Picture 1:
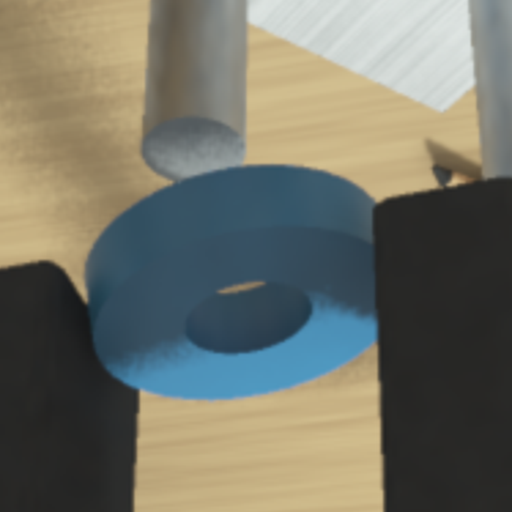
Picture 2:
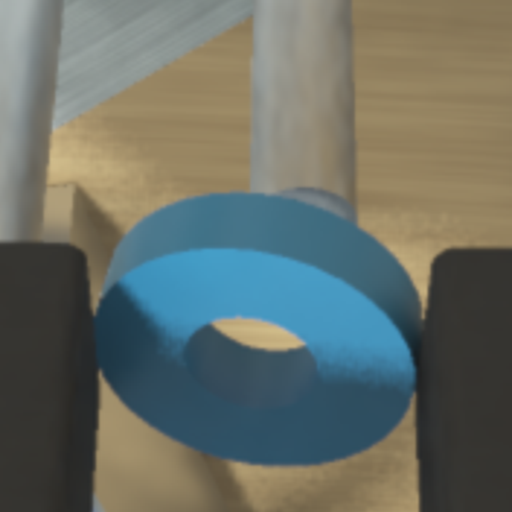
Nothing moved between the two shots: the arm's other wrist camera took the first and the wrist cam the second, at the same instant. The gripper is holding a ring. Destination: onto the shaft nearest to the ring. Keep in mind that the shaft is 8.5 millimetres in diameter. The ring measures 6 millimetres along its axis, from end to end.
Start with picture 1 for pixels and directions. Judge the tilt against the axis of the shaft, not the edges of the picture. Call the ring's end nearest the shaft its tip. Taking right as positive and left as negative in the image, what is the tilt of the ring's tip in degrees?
-11°
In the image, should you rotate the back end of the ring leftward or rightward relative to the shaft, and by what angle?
Leftward, 11°
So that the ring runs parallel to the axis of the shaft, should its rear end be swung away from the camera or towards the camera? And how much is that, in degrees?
2 deg towards
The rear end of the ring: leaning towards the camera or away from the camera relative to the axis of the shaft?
away
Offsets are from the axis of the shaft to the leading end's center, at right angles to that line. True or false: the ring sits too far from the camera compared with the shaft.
True
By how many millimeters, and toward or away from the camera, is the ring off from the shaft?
1.1 mm away from the camera.
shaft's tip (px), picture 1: [193, 151]
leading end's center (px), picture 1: [235, 256]
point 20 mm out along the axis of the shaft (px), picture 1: [185, 355]
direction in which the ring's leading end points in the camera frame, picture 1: [-0.14, -0.82, 0.55]
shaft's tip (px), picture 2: [303, 222]
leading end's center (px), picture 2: [264, 305]
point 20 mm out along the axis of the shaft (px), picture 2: [304, 437]
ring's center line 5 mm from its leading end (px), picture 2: [252, 355]
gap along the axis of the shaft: 9.8 mm
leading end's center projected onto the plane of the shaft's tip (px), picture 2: [265, 203]
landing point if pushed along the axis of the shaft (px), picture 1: [236, 161]
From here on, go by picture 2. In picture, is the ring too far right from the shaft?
No
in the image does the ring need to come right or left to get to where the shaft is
right
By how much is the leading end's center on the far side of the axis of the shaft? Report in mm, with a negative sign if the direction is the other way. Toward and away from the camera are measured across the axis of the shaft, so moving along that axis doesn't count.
-2.2
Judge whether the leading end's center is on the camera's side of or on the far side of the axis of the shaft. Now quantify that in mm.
2.2 mm to the camera's side
